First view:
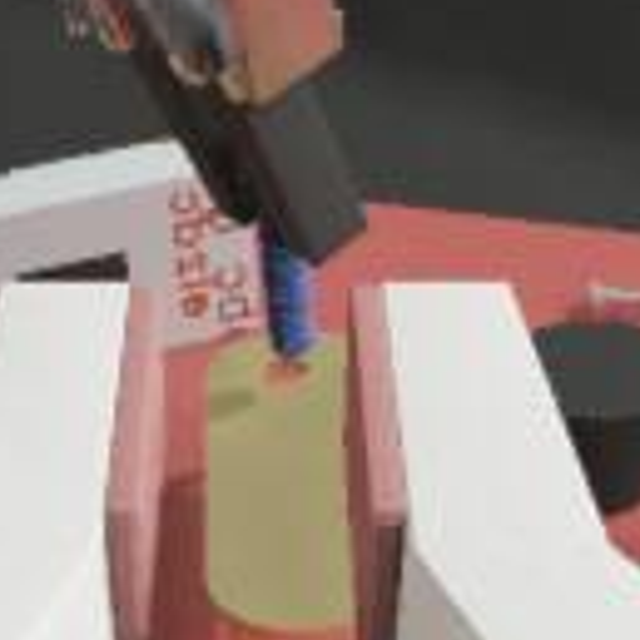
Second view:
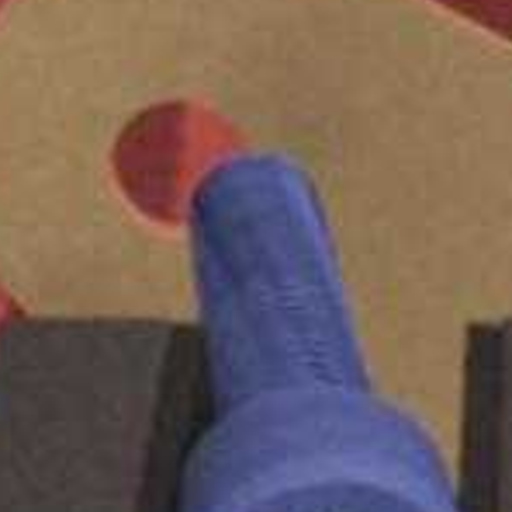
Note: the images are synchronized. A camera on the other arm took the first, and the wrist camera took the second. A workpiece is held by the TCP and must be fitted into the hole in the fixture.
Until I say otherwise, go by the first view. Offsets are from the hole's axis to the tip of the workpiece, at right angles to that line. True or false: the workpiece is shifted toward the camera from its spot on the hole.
True

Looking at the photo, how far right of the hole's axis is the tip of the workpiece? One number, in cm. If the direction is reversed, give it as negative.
0.20

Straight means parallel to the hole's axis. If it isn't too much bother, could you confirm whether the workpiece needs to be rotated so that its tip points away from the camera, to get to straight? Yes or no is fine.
No

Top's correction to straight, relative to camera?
9° away from the camera.
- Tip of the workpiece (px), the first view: [292, 344]
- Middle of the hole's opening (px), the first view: [282, 370]
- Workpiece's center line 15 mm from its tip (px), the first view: [286, 274]
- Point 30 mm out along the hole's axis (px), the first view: [270, 216]
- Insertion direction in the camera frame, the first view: [0.07, 0.91, 0.41]
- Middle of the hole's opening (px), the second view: [180, 170]
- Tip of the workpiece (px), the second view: [253, 212]
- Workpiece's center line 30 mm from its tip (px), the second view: [302, 451]
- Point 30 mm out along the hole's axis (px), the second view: [125, 341]
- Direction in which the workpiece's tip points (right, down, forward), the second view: [-0.20, -0.44, 0.87]
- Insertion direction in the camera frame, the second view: [-0.07, -0.37, 0.93]
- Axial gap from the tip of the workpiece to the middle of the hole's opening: 0.76 cm
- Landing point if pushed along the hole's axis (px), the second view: [261, 175]
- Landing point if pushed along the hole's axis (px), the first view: [295, 382]

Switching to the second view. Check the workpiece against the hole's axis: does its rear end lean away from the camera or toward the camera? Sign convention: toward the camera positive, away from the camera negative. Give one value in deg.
-3
